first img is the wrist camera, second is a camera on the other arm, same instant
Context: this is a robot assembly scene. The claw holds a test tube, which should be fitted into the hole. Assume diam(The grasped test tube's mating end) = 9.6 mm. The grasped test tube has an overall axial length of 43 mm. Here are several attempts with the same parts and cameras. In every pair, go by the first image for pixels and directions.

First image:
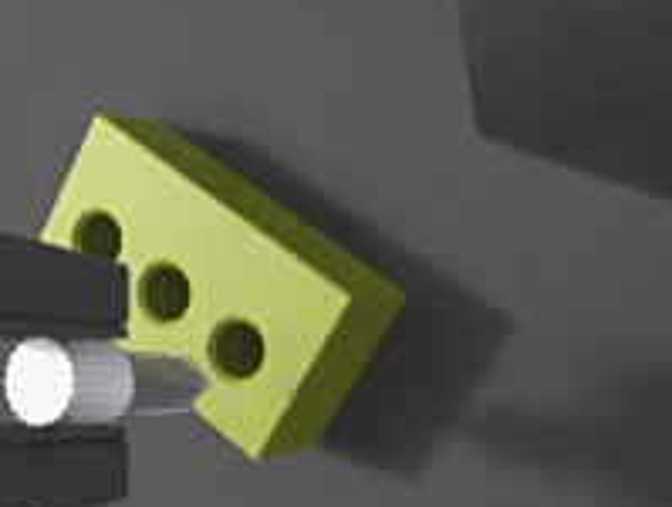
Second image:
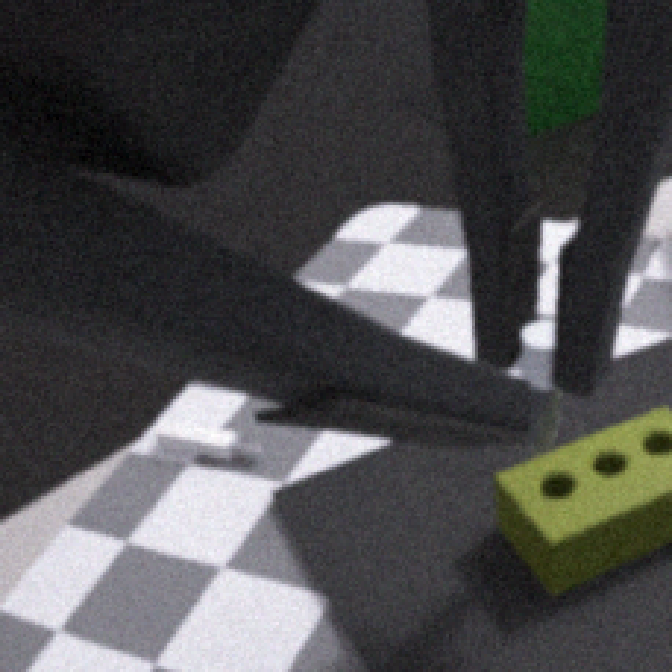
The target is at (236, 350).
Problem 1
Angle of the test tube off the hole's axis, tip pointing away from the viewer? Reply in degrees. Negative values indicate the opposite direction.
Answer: 2
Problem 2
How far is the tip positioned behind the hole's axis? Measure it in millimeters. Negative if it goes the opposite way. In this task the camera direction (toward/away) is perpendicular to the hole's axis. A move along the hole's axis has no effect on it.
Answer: 0
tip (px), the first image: (206, 383)

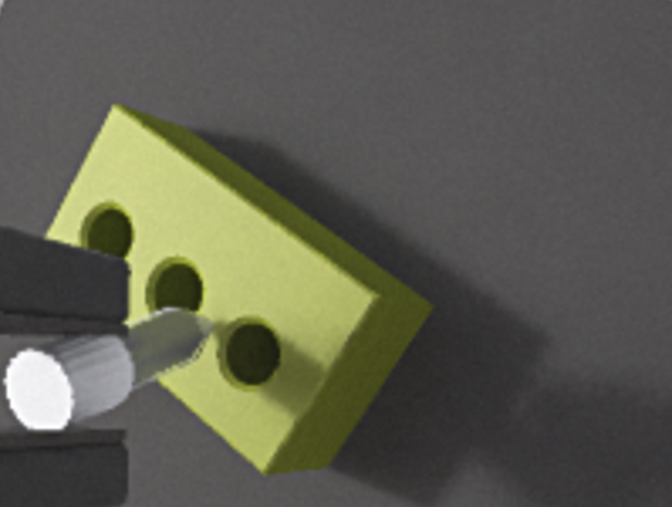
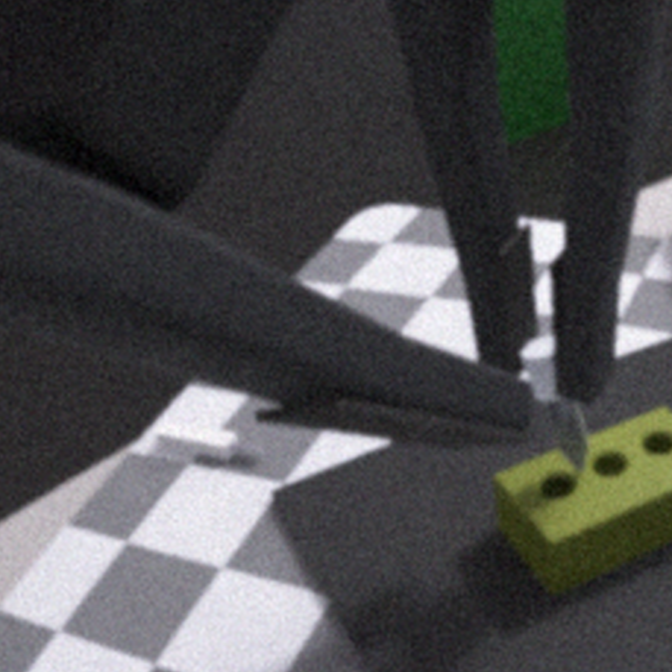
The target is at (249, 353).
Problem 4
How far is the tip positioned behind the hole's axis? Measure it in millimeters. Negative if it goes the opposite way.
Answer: 8
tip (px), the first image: (207, 324)

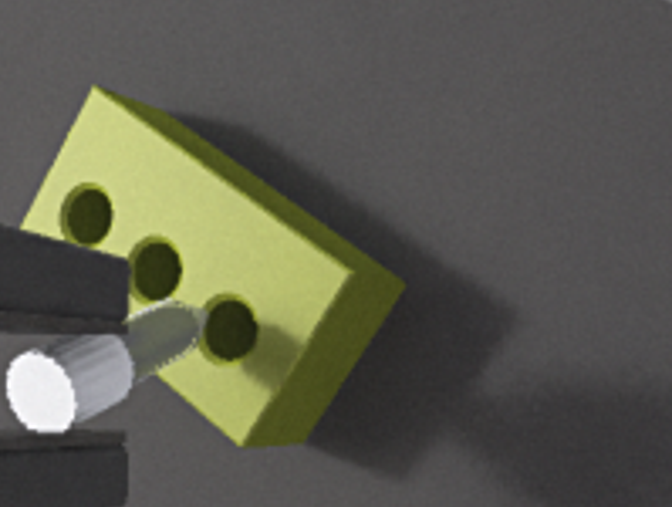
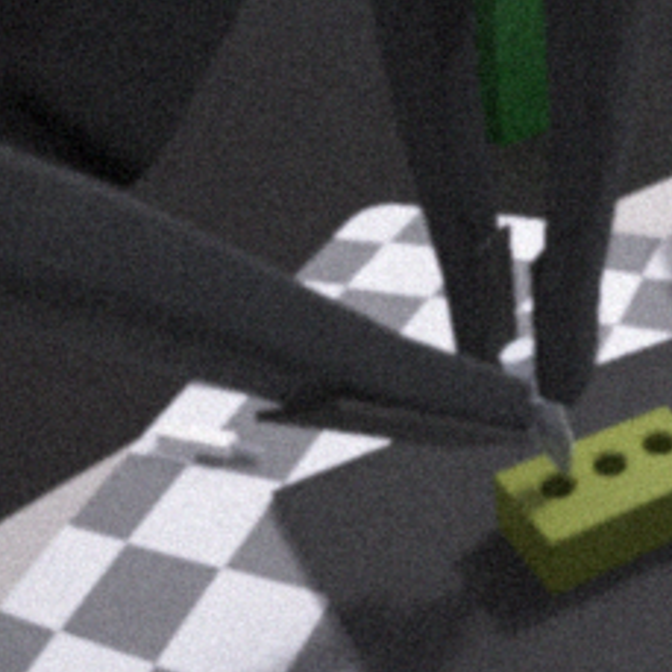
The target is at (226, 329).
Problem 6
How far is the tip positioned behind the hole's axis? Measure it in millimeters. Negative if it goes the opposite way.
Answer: 3
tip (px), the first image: (201, 315)

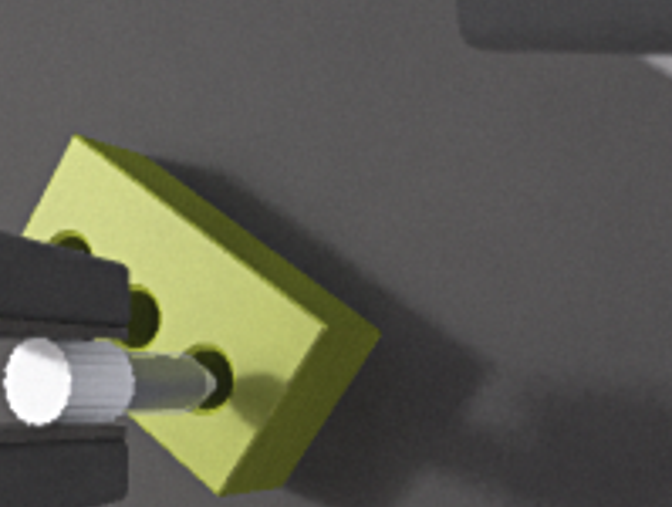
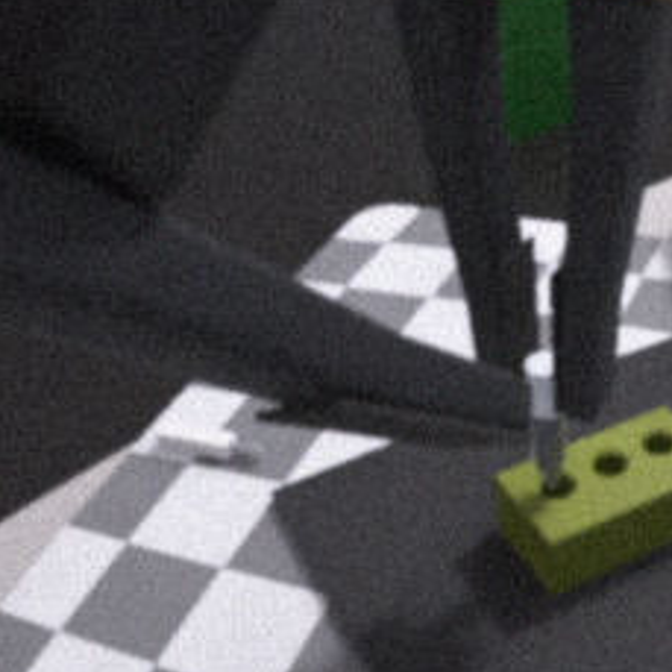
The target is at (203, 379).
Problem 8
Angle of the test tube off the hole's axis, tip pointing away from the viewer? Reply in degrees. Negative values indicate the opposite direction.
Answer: -2
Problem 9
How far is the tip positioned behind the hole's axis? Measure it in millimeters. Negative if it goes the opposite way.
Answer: -2
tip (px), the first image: (210, 384)
